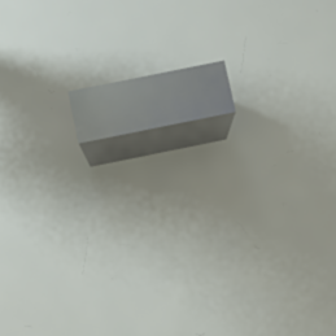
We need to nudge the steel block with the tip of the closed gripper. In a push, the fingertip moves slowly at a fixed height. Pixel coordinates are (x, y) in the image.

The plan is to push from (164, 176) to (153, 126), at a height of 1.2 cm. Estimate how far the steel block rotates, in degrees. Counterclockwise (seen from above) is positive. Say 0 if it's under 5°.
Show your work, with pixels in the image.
In the image, it goes mostly up.
The center of mass is at (152, 117). Projected to the push's height, it's at (153, 121).
The push's line passes through the center of mass.
Pushing up, through the center of mass, slides it with almost no turn.
Answer: 0
